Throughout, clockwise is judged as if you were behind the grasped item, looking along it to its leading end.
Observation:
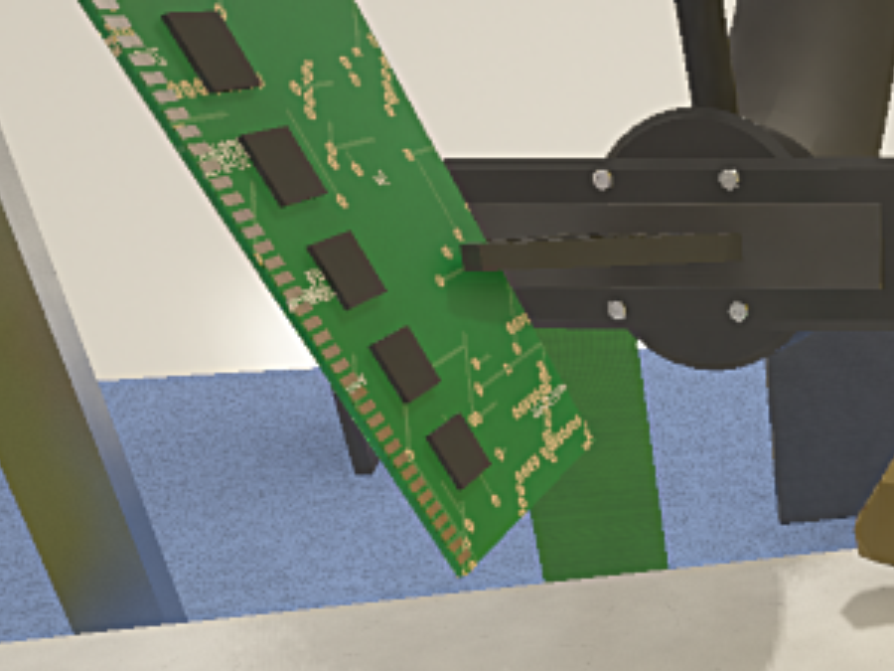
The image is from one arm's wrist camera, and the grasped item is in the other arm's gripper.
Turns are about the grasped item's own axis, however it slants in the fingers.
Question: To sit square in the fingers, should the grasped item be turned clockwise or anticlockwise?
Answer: anticlockwise
